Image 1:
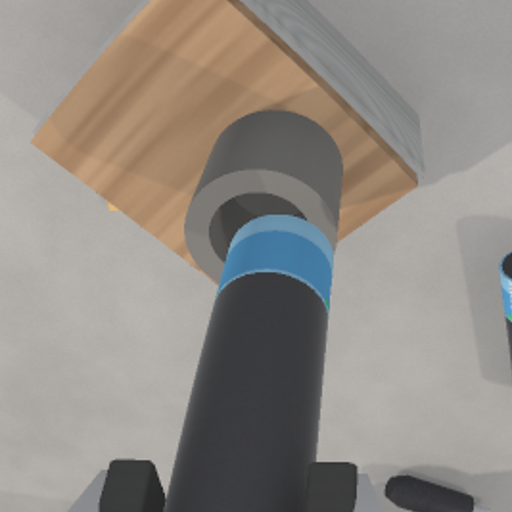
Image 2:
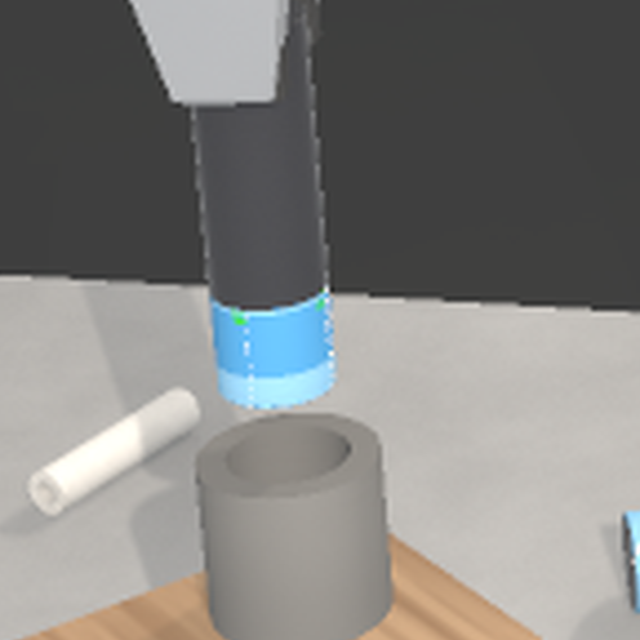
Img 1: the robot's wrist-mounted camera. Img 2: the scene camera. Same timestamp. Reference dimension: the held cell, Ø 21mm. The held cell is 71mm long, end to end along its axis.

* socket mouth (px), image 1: [259, 236]
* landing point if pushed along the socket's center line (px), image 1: [286, 227]
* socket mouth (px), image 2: [288, 454]
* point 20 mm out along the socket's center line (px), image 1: [247, 293]
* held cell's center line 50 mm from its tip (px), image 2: [254, 122]
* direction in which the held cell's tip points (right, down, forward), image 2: [0.03, 0.95, 0.32]
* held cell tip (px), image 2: [277, 383]
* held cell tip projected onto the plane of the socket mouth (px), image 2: [282, 439]
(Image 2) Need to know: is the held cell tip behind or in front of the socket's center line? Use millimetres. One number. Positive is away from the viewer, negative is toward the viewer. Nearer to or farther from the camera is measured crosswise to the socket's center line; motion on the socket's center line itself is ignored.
+6.3
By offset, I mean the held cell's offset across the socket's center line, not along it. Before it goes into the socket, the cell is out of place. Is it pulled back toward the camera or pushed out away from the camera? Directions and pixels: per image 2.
Pushed out
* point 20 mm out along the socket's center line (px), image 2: [278, 352]
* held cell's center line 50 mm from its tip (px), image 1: [247, 450]
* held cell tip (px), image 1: [281, 257]
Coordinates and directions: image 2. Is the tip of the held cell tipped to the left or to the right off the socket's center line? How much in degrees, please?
0 degrees
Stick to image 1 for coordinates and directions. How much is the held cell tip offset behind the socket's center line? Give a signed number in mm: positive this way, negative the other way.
-3.5
